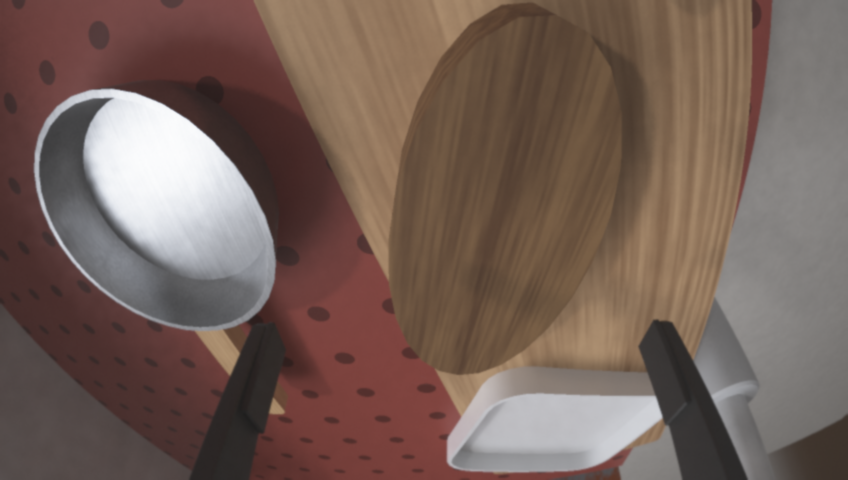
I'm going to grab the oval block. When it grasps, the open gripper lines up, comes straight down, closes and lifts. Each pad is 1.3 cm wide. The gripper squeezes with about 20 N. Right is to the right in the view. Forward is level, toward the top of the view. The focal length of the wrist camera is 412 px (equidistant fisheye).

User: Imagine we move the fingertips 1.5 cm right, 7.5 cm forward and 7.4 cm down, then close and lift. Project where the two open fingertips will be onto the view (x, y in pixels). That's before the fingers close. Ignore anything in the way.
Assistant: (348, 9) and (652, 26)

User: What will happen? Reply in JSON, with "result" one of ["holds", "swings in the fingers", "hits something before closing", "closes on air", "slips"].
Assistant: {"result": "slips"}

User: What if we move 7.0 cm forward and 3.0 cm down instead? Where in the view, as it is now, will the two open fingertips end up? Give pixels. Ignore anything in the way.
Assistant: (261, 56) and (676, 67)

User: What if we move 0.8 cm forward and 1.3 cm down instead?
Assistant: (285, 282) and (640, 281)
